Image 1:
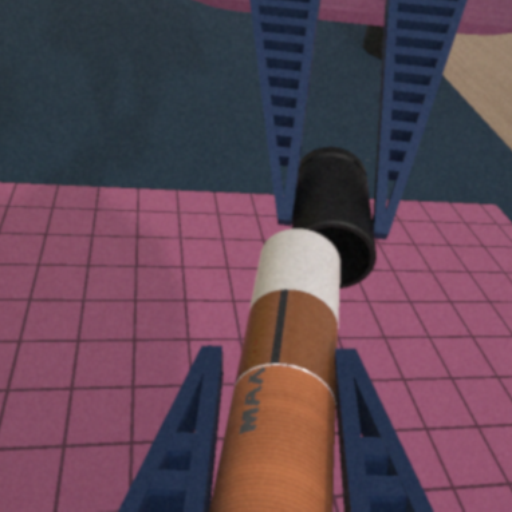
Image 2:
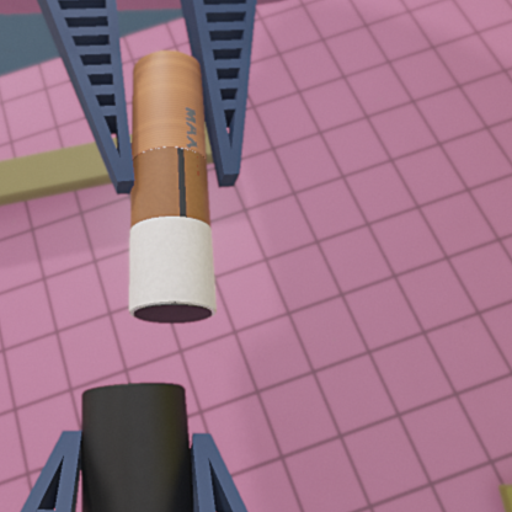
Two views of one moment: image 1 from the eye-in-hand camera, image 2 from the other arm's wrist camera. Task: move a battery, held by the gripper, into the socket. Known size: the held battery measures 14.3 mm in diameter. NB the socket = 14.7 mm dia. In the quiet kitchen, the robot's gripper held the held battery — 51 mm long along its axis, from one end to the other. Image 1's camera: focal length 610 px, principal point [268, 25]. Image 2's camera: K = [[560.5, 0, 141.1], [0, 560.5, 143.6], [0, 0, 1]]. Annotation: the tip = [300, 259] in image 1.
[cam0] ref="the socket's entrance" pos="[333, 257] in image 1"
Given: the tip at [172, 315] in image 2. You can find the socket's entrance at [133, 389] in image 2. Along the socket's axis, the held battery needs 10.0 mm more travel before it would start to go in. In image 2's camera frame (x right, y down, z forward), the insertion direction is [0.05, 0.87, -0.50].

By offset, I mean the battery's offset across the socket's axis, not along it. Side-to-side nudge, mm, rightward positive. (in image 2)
-7.2 mm
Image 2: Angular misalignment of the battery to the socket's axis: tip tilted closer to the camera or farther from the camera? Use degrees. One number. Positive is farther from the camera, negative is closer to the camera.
0
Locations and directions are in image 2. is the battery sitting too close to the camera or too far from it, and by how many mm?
too close to the camera, 7.3 mm
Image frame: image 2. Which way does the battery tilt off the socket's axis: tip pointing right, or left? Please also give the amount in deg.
Left, 3°
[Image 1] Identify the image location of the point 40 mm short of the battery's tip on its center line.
[272, 498]
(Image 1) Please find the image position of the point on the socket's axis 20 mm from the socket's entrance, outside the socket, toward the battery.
[336, 341]
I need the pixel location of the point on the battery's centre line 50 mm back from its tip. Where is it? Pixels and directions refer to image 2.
[166, 71]
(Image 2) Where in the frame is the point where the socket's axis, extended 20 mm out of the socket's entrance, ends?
[128, 271]
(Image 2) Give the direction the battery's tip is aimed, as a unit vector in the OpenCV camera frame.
[0.00, 0.86, -0.50]
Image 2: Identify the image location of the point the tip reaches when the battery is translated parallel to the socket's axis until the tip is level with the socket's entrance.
[177, 380]
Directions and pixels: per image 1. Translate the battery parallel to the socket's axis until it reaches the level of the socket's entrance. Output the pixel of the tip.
[301, 223]
